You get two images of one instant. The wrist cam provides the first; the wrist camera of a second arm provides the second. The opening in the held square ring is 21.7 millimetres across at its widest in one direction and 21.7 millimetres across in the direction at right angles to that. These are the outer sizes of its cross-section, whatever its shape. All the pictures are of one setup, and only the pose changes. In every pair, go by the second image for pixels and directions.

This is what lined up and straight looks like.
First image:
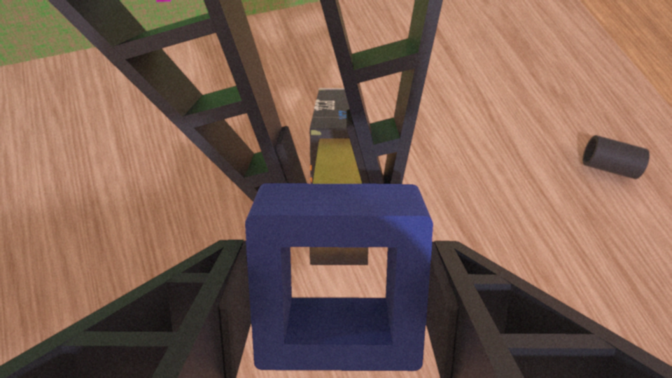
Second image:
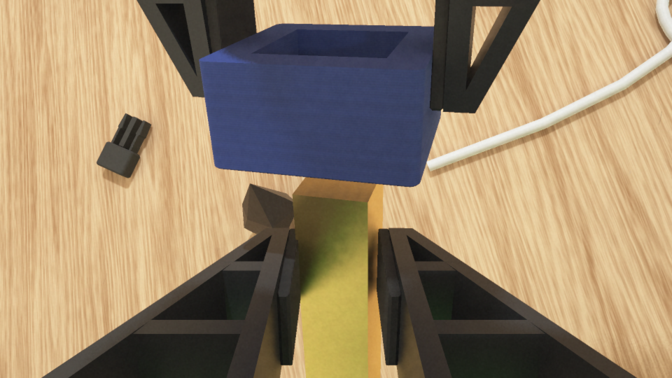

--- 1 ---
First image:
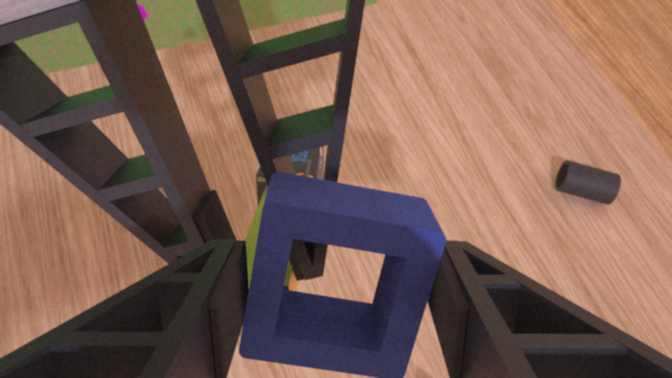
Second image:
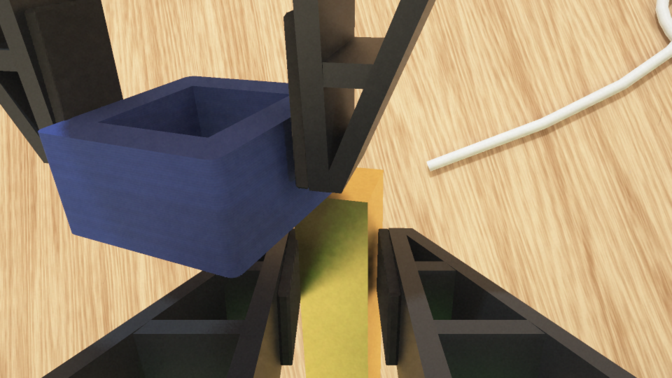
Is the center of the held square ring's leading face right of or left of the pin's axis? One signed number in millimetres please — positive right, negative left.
-22.8
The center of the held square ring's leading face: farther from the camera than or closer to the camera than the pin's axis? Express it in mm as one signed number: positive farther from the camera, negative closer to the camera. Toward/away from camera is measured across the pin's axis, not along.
-7.1
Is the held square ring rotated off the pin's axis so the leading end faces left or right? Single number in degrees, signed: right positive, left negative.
2

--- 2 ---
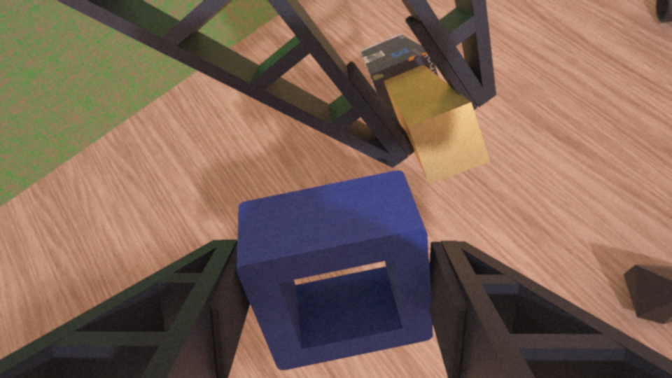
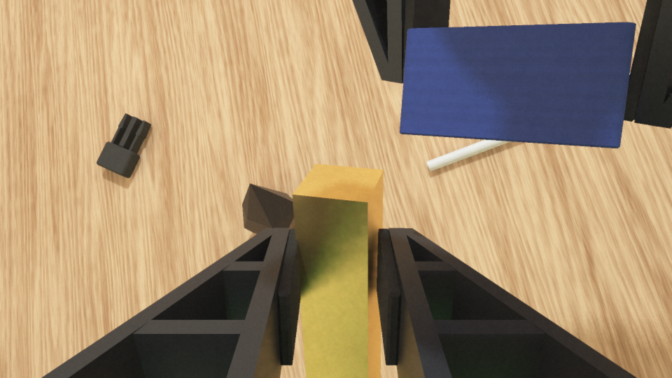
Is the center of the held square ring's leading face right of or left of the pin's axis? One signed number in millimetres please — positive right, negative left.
32.6
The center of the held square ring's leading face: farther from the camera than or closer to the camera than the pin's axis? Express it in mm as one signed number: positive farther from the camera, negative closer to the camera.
6.5
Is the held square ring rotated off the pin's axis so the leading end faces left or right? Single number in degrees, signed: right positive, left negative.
-2

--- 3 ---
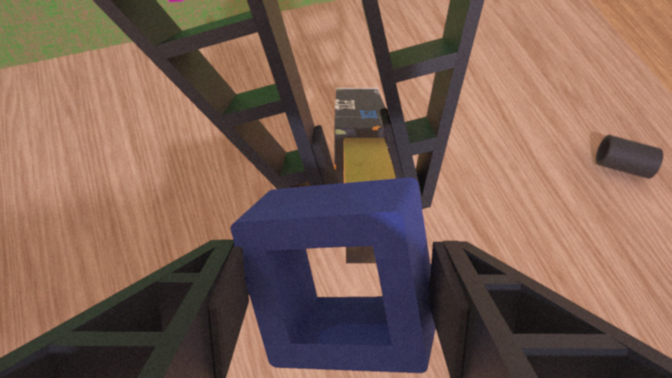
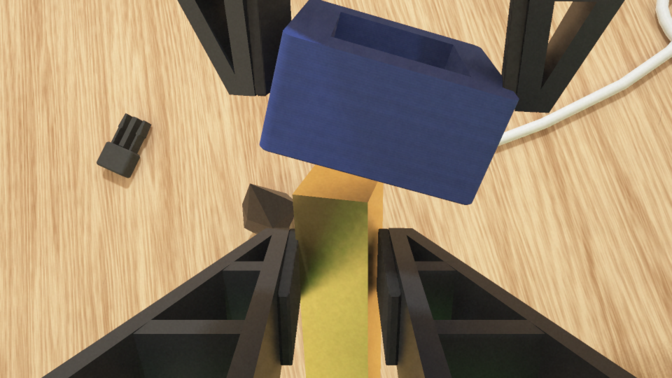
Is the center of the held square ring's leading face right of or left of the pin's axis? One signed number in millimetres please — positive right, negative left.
5.6
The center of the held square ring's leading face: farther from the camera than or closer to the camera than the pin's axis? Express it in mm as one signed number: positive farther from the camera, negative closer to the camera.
-1.7
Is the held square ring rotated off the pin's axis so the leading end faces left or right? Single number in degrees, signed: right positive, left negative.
-16

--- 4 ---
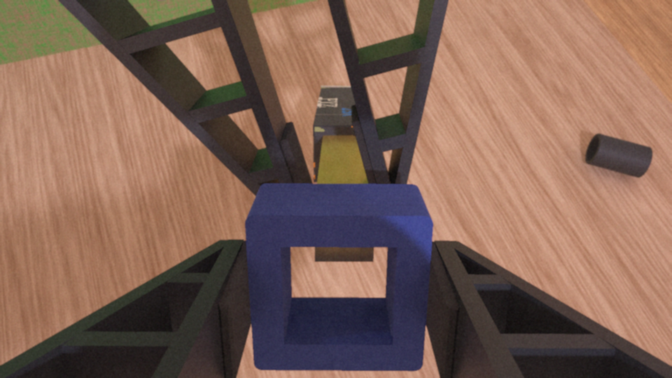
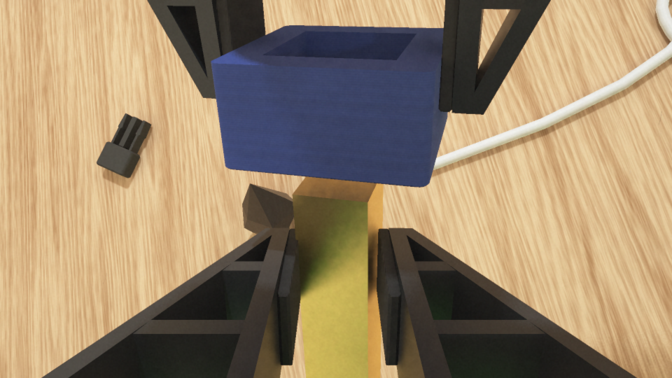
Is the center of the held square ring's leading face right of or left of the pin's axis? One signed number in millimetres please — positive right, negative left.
1.6
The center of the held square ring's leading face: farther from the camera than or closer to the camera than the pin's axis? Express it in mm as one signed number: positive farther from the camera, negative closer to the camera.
0.8
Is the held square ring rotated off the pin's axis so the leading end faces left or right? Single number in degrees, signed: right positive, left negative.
0
